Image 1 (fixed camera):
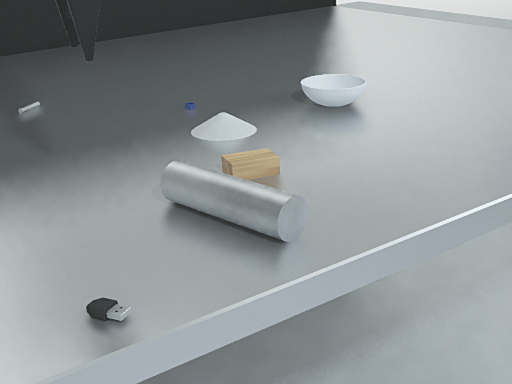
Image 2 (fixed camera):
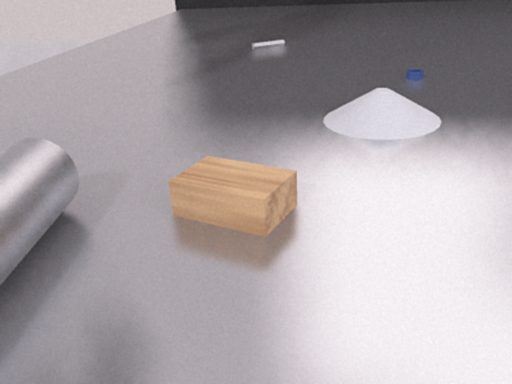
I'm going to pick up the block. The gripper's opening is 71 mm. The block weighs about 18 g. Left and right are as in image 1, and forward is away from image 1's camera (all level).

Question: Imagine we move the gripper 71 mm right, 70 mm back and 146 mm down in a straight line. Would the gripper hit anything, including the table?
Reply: Yes
